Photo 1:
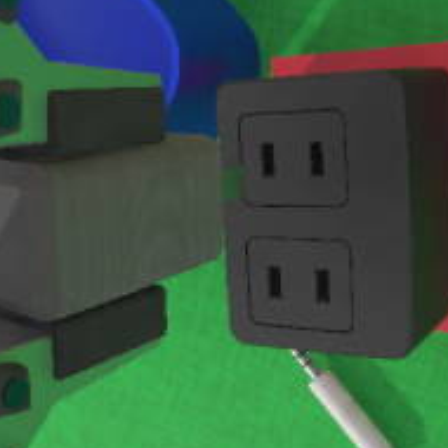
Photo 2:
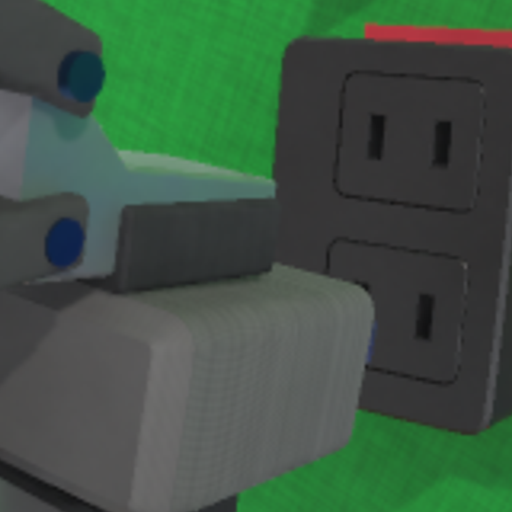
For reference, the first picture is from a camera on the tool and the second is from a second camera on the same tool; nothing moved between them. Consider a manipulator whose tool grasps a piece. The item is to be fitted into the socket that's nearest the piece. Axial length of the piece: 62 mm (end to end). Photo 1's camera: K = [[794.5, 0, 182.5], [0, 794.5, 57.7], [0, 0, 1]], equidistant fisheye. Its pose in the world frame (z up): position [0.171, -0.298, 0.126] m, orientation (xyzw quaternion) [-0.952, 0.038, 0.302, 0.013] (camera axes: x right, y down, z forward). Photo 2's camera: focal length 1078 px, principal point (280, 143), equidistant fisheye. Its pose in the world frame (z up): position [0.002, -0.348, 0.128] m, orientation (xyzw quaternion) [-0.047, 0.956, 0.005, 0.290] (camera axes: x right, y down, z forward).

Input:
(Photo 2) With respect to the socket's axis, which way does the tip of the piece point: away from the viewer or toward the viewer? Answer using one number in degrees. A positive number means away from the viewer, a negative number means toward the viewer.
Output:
3.0
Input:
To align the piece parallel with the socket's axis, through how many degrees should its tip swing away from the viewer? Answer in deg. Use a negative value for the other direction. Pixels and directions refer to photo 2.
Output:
-3.0
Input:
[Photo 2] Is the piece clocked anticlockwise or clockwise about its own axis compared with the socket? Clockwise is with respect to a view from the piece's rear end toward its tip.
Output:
clockwise
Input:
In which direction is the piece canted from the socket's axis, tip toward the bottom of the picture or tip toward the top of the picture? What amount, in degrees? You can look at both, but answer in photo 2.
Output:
down, 0.5°
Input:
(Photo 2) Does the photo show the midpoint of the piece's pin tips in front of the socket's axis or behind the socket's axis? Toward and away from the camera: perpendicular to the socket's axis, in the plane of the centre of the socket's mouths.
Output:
in front
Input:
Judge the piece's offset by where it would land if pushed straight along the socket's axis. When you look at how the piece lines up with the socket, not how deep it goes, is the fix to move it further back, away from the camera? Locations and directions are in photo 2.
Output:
Yes
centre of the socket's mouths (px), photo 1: (291, 159)
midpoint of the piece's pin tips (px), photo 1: (217, 176)
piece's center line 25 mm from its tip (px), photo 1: (137, 196)
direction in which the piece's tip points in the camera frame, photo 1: [0.61, -0.03, 0.79]
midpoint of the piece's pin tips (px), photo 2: (334, 329)
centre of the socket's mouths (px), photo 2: (390, 310)
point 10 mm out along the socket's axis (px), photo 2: (362, 317)
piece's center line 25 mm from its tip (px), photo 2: (244, 349)
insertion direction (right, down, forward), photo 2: [0.55, 0.02, 0.83]
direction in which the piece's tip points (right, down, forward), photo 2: [0.51, 0.04, 0.86]
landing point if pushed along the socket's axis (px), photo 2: (410, 310)
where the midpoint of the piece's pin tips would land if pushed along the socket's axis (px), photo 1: (277, 162)
